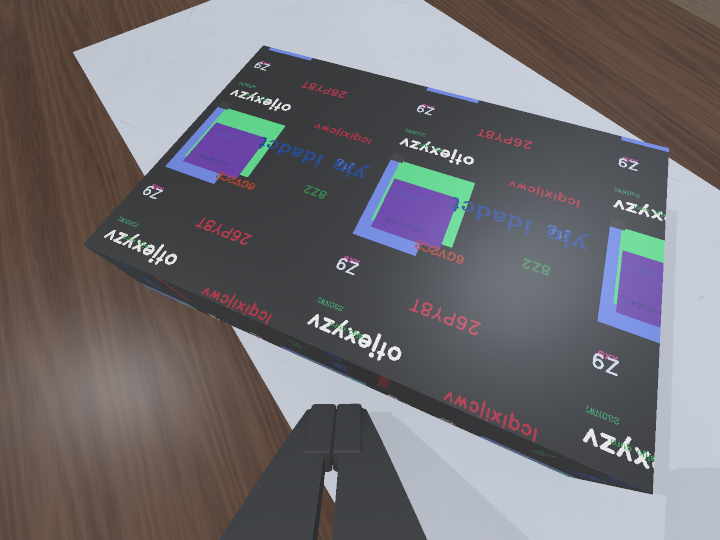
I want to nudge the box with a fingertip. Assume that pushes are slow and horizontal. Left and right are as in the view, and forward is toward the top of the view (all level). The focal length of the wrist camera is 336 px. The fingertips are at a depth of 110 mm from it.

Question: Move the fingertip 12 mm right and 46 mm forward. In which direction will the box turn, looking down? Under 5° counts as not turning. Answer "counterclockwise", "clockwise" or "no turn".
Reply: no turn

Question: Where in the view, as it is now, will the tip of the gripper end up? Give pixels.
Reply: [372, 283]
